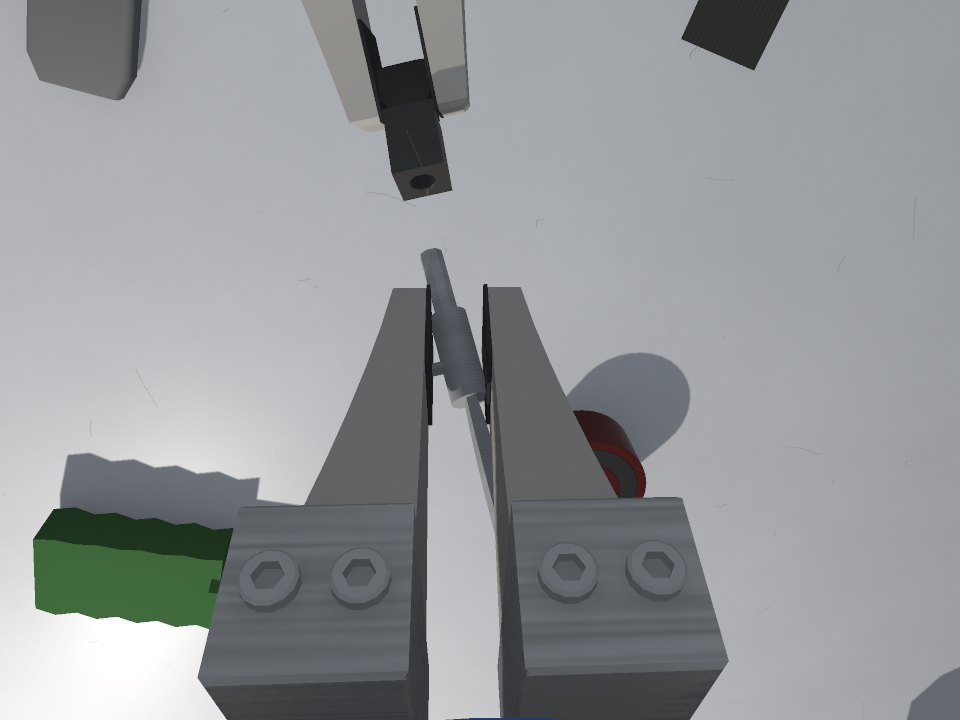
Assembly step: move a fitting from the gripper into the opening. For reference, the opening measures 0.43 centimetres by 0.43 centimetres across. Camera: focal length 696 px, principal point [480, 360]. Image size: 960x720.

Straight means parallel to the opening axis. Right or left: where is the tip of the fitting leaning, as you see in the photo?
left
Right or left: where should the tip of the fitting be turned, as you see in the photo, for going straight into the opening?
right
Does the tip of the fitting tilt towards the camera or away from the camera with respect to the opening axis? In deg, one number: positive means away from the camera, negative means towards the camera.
+1
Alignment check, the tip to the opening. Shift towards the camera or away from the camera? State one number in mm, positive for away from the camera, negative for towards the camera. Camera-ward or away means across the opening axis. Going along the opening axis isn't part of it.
-3.7
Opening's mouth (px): [423, 182]
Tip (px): [430, 253]
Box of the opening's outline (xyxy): [410, 174, 435, 189]
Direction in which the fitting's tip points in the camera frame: [-0.26, -0.91, 0.33]
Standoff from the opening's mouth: 12.1 mm
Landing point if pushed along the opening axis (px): [421, 194]
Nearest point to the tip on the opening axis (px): [432, 243]
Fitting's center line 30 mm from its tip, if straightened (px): [457, 418]
